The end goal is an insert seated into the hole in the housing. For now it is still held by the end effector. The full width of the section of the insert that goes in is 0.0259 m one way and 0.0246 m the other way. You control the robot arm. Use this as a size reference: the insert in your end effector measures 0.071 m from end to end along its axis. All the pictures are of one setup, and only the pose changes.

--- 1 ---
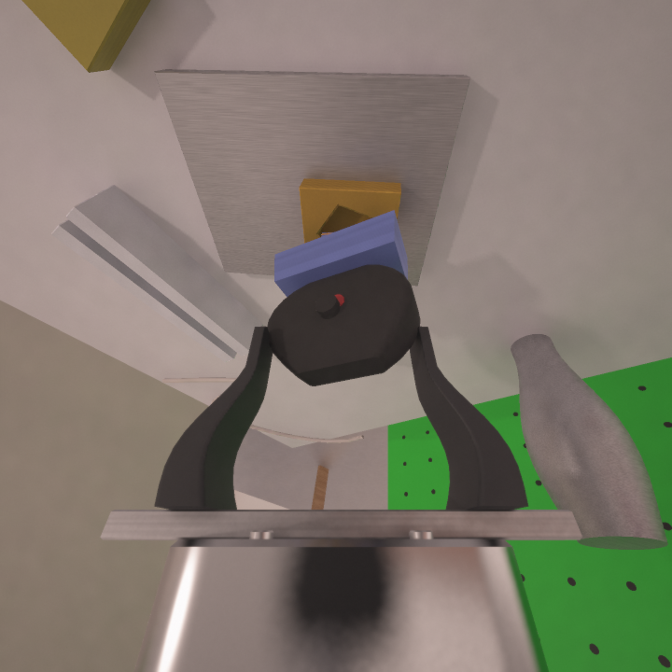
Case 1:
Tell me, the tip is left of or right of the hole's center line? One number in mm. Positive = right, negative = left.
-2
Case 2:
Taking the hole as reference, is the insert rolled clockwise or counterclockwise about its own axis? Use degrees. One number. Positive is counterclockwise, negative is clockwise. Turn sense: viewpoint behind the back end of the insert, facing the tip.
22
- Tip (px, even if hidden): (341,245)
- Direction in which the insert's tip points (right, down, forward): [0.00, -0.80, 0.60]

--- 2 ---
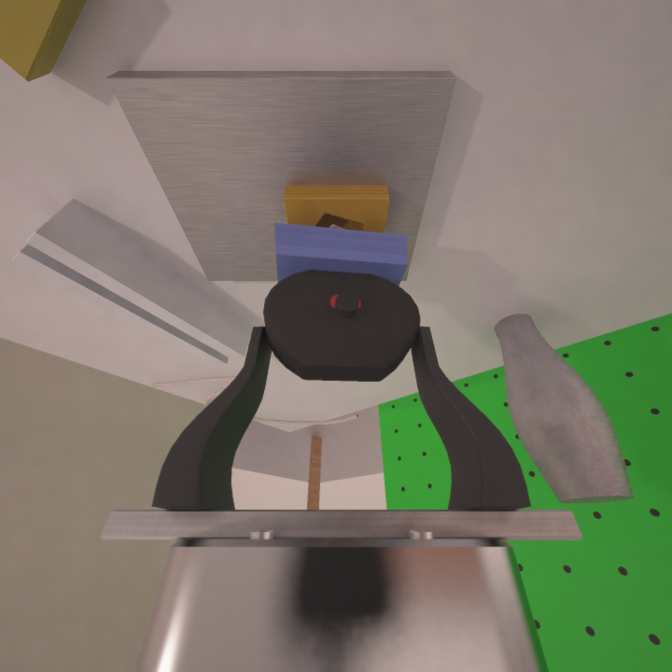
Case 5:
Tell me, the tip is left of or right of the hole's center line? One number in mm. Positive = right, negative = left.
1
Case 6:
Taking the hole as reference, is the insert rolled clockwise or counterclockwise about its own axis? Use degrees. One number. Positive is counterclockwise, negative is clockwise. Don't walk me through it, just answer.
-8
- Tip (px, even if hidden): (338,242)
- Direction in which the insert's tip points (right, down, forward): [-0.03, -0.83, 0.56]

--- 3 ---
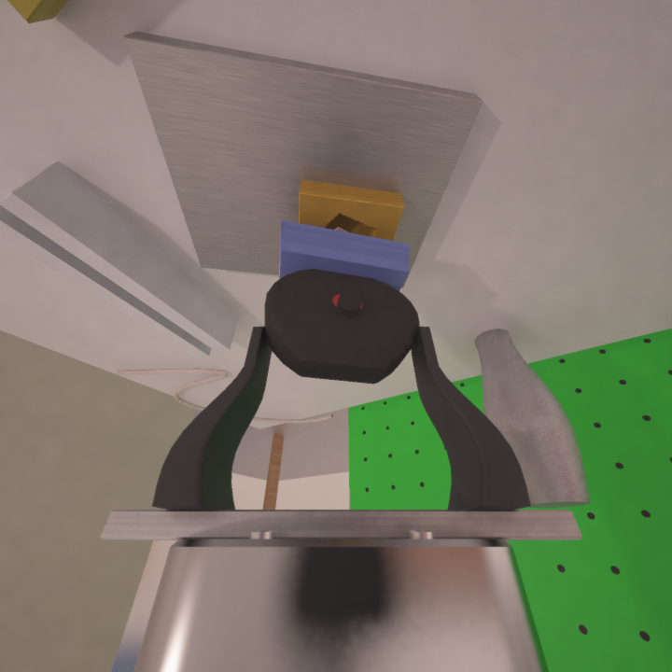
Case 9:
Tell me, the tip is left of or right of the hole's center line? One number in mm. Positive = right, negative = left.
-2
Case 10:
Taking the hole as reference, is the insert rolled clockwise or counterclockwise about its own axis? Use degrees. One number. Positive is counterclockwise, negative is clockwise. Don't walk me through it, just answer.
-4
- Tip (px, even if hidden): (341,245)
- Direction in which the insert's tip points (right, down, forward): [0.00, -0.80, 0.60]

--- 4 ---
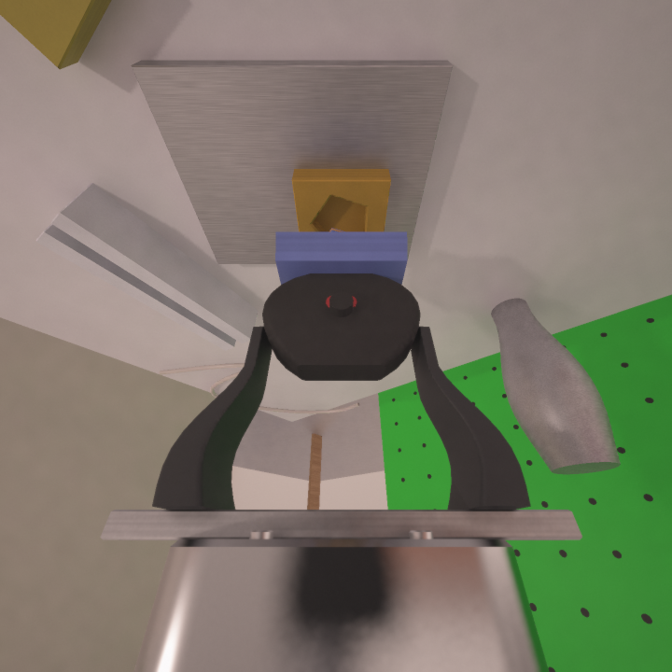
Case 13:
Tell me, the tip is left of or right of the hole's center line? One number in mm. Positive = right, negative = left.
0
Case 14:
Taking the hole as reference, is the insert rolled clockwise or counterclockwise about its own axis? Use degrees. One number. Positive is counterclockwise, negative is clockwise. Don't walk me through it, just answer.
0
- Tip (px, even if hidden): (341,245)
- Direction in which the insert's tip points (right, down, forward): [0.00, -0.80, 0.60]
